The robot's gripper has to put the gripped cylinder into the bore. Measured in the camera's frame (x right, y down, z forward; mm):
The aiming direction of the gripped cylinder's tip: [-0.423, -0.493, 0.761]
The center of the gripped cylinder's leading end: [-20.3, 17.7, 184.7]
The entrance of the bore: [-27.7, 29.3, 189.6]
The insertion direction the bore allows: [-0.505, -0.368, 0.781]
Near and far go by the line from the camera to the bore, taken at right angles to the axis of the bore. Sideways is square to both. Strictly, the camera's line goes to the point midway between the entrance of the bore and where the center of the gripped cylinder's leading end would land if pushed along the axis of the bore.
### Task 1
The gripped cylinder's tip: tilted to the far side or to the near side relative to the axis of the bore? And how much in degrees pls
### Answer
Near side, 3°
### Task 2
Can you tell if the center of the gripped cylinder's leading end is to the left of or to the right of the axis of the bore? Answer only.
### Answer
Right
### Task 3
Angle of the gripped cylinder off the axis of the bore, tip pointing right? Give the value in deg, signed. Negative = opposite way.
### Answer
8
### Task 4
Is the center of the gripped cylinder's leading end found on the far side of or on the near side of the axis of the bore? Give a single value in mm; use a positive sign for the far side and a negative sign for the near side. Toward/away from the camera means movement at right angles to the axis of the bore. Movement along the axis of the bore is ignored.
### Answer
-7
